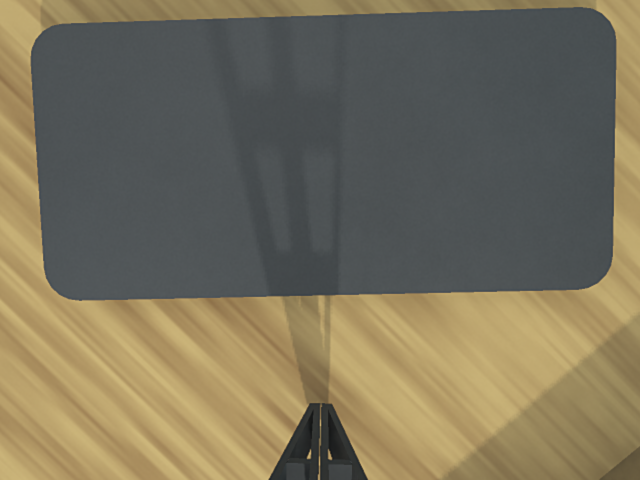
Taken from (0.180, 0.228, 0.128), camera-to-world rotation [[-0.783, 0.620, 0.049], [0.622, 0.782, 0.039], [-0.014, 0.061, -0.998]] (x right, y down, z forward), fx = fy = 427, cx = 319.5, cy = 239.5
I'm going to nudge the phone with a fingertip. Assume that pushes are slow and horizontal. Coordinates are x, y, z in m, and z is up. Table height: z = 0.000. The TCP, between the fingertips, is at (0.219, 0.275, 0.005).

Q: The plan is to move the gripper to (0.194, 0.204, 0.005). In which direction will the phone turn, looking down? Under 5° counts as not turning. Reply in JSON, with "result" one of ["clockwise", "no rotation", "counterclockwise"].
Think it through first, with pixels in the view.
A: The push goes from (320, 420) to (236, 178).
In the view, it goes mostly up.
The center of mass is at (323, 160).
The push's line passes left of the center of mass.
Pushing up, left of the center of mass, turns it clockwise.
Answer: {"result": "clockwise"}

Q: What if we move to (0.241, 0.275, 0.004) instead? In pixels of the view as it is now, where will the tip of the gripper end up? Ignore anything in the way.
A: (265, 461)

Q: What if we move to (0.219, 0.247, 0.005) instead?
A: (262, 349)
